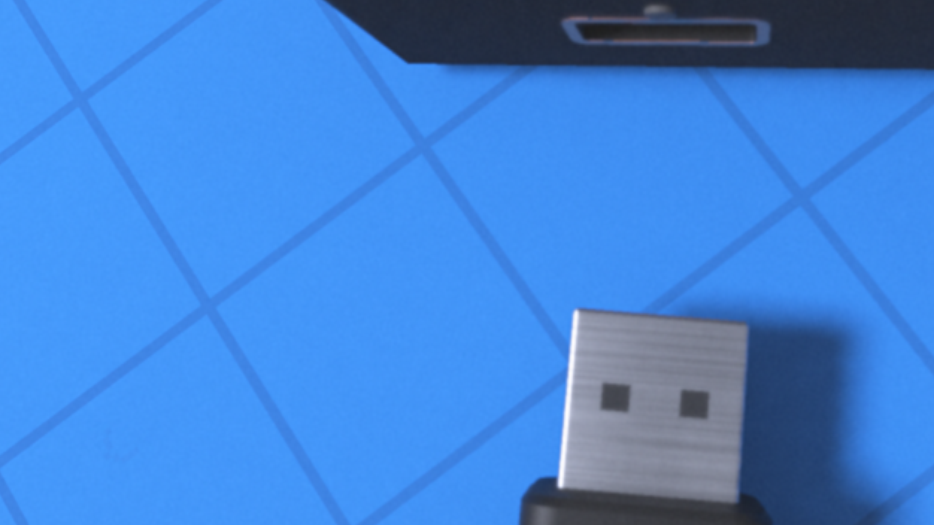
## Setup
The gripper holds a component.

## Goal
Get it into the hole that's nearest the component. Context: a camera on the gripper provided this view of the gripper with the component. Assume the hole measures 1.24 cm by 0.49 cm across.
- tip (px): (660, 314)
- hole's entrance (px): (666, 31)
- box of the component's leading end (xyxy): [573, 307, 749, 322]
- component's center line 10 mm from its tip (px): (649, 463)
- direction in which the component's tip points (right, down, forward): [0.08, -0.98, 0.18]
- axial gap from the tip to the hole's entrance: 19.3 mm
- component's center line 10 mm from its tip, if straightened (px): (655, 463)
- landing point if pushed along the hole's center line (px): (669, 47)
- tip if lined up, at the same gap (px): (657, 314)
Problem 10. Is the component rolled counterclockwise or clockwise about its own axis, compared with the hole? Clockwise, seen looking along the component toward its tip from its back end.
clockwise
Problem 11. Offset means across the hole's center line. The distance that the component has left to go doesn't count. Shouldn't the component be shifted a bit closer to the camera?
Yes
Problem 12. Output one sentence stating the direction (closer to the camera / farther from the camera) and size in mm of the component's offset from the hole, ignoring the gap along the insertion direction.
The component is 4.2 mm farther from the camera.
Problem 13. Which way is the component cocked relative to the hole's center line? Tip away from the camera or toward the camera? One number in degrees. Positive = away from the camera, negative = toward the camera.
0.2
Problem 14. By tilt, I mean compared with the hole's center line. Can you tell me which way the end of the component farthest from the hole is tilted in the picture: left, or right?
Left
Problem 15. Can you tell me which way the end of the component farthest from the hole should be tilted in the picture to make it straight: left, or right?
Right
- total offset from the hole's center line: 4.2 mm
